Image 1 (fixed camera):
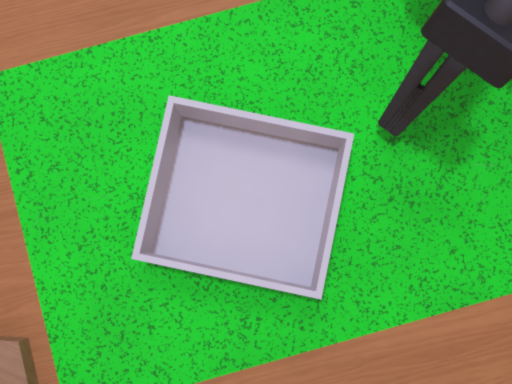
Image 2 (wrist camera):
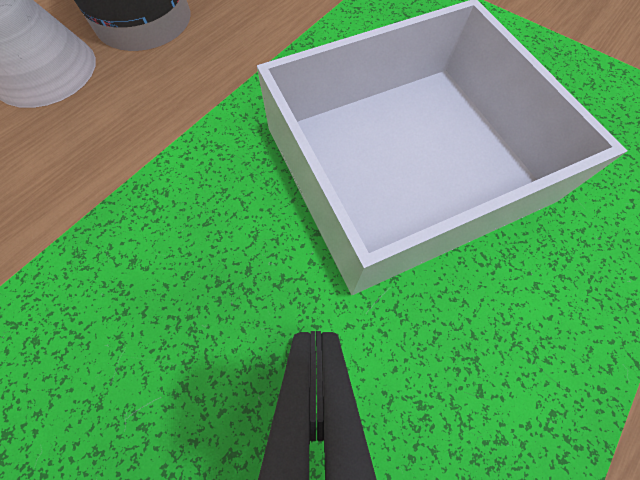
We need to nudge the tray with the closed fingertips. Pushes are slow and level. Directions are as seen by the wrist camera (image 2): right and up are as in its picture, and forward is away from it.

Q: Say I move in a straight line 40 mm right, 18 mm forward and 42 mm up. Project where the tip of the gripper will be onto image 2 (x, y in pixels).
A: [409, 226]

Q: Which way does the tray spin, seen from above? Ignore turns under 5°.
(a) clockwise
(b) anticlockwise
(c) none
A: b

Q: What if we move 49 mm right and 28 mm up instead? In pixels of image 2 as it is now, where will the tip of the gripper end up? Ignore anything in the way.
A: [448, 263]

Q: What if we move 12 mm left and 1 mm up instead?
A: [282, 335]

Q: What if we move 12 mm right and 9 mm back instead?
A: [350, 347]

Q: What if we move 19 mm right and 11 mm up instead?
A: [366, 309]
